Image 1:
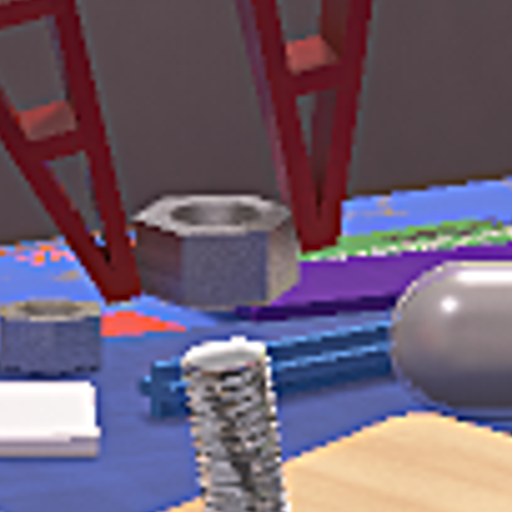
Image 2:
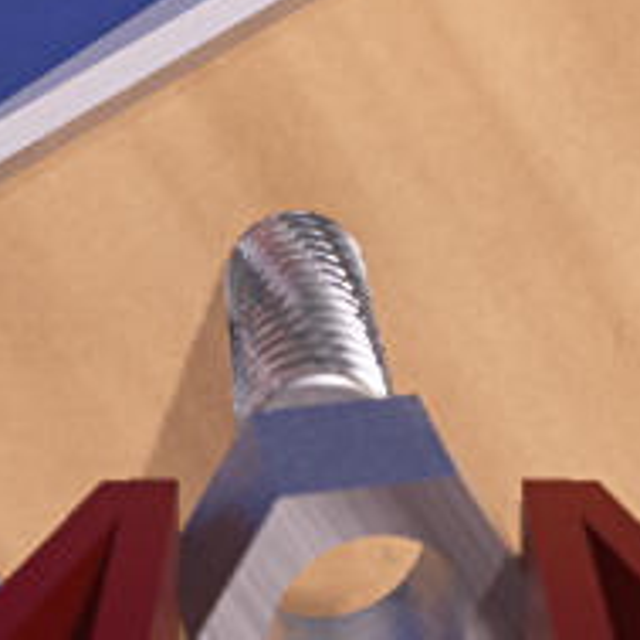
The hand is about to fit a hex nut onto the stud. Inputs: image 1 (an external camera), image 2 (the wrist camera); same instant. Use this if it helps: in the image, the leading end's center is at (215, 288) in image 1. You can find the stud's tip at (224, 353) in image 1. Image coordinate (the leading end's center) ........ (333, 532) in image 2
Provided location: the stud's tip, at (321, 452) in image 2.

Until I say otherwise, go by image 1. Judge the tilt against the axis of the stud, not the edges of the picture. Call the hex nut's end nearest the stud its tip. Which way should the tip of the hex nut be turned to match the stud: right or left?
Right
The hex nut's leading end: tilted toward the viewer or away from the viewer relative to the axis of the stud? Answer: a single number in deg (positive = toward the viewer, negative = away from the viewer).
1
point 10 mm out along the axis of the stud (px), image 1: (212, 269)
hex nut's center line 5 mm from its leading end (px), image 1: (215, 244)
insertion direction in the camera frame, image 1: [0.14, 0.94, 0.30]
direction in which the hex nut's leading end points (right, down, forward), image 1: [0.01, 0.96, 0.28]
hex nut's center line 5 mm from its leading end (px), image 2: (354, 587)
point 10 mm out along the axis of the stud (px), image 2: (336, 556)
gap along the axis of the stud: 8 mm
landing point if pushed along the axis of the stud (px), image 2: (322, 453)
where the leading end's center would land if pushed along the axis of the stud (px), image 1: (224, 353)
